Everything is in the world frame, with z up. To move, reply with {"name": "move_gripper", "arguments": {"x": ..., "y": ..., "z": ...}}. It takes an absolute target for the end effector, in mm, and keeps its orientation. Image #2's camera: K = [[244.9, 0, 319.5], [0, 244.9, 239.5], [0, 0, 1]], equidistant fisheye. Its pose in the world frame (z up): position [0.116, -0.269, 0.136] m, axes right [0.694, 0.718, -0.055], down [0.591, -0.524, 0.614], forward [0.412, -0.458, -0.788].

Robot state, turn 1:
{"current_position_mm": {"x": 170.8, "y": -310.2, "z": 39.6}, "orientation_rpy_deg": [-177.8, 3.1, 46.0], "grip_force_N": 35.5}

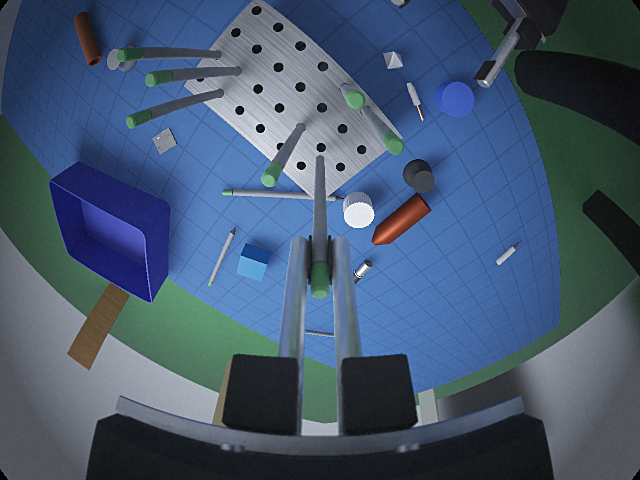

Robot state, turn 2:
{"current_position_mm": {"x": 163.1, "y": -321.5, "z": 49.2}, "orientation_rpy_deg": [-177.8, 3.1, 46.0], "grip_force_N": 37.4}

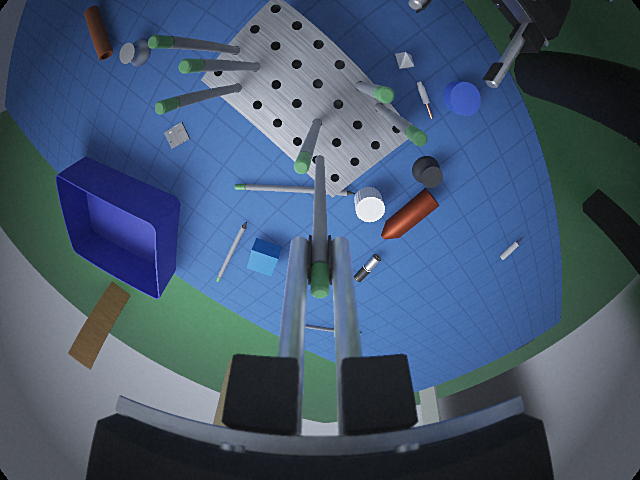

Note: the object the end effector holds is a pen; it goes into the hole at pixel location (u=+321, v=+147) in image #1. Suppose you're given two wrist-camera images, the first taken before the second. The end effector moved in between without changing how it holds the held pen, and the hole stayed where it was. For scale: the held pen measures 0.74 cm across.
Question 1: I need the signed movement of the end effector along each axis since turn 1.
{"x": -7.7, "y": -11.3, "z": 9.6}
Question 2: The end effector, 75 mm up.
{"name": "move_gripper", "arguments": {"x": 163.1, "y": -321.5, "z": 124.2}}
